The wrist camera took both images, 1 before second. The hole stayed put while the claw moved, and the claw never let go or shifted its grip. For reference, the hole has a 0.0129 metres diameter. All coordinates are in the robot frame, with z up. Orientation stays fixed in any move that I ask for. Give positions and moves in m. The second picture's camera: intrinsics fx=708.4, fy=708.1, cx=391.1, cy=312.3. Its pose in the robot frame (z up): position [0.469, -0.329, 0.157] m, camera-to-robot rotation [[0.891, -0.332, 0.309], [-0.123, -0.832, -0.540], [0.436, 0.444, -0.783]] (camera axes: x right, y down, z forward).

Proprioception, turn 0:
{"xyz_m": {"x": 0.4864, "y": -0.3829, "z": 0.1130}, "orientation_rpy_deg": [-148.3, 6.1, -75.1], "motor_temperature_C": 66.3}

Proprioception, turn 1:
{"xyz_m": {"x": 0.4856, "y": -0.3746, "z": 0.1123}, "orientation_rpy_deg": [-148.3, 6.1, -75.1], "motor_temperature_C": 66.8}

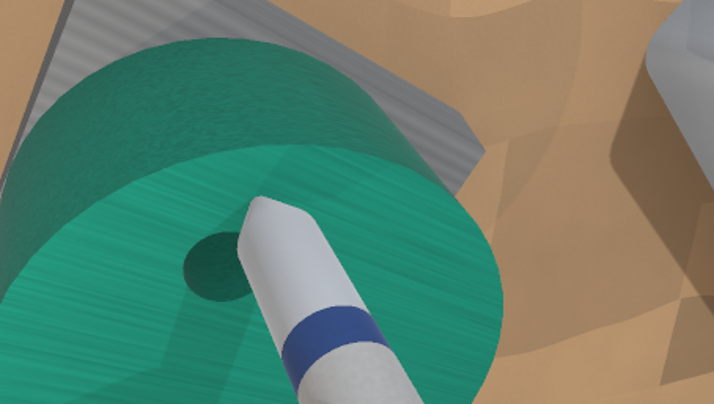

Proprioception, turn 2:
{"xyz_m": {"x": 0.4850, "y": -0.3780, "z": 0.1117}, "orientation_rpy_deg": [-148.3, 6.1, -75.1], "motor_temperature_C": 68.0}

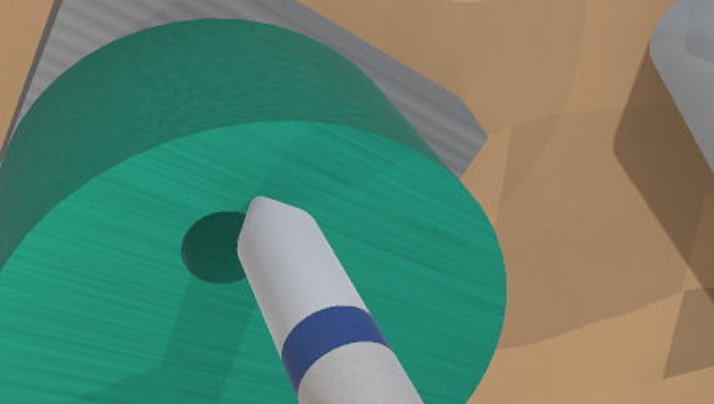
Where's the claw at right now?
{"x": 0.4850, "y": -0.3780, "z": 0.1117}
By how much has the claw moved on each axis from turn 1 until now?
{"x": -0.0006, "y": -0.0034, "z": -0.0006}
